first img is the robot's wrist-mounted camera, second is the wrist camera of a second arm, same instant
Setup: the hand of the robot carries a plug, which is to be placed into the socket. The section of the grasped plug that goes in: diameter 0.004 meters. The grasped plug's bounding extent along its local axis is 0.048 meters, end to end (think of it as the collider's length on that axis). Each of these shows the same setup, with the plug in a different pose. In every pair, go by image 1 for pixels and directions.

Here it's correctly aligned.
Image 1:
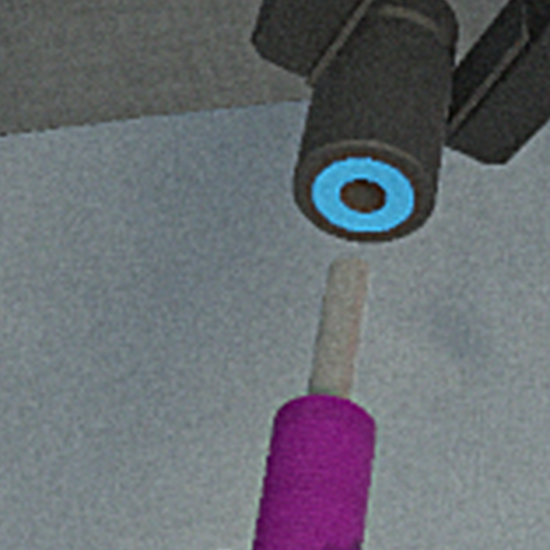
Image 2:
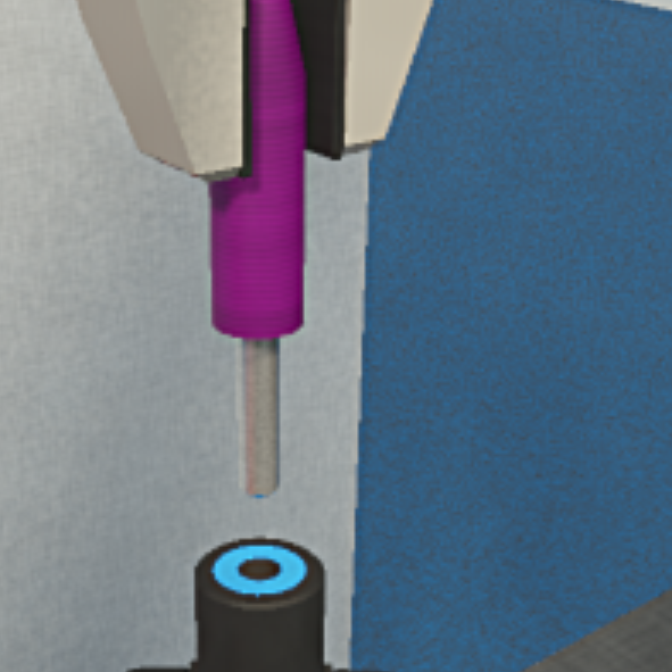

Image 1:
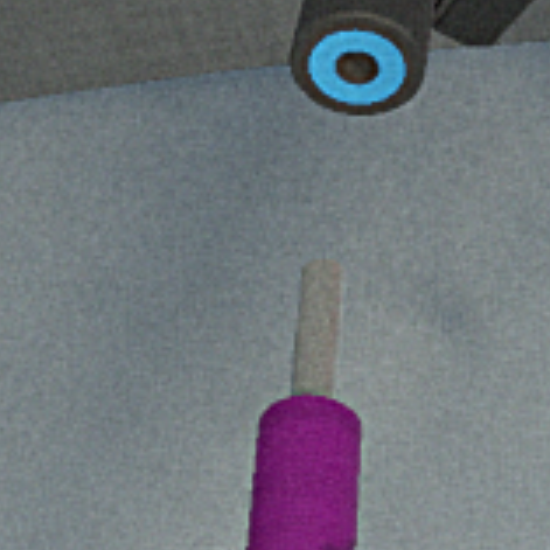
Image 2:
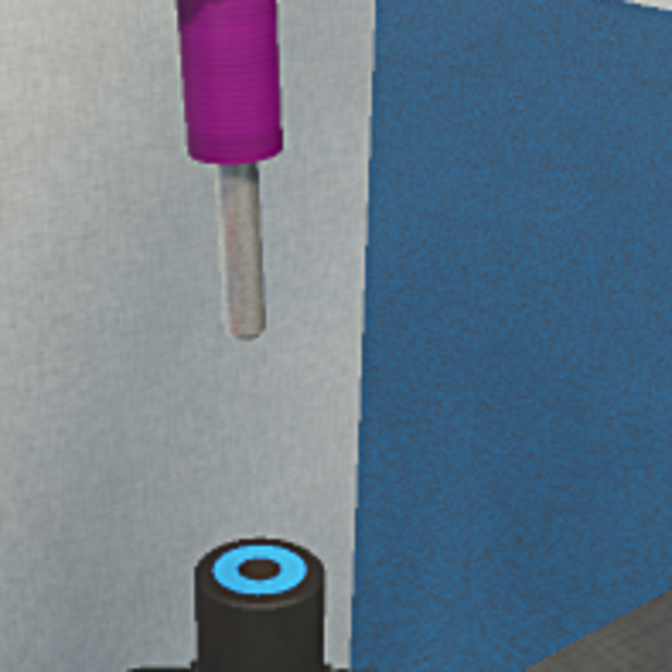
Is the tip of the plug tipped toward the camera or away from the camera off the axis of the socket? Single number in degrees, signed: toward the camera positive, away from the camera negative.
-1

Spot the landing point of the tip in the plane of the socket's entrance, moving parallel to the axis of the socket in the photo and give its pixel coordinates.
(354, 90)

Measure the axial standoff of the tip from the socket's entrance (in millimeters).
25 mm

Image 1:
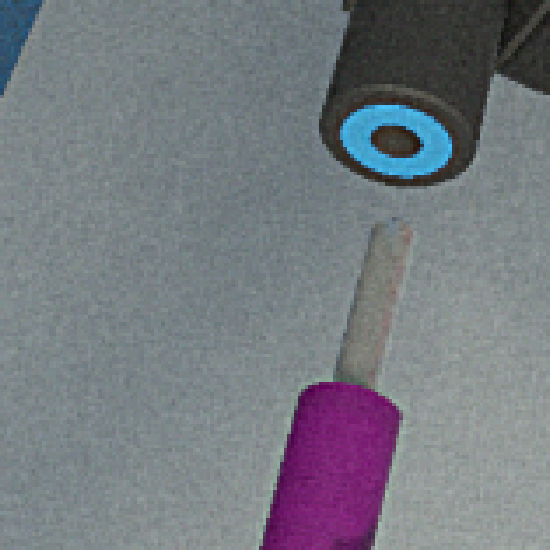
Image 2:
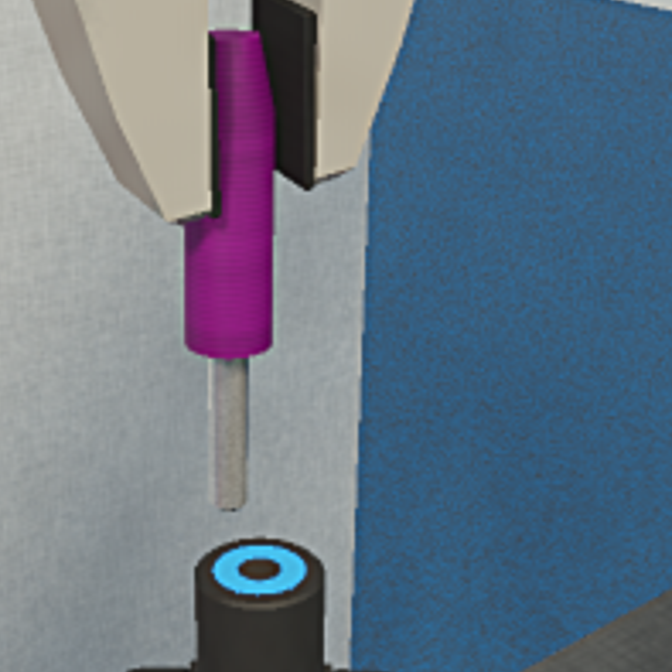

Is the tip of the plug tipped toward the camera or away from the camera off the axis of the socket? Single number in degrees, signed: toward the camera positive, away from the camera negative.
2

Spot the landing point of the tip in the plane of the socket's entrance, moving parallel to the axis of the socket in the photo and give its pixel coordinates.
(405, 185)

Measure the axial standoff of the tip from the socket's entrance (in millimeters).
5 mm

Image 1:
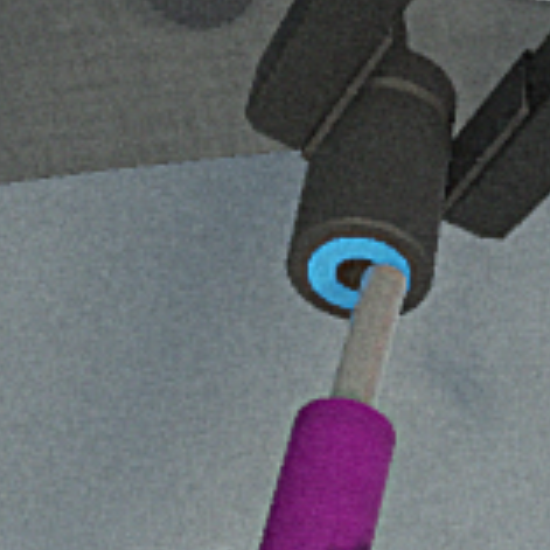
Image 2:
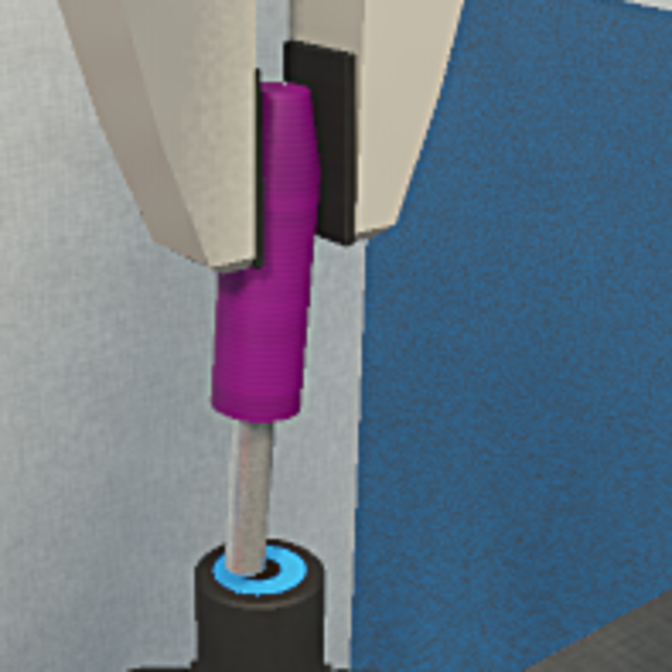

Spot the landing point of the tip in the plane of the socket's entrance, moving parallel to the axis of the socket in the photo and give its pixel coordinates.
(388, 262)

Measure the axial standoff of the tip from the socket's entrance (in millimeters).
2 mm
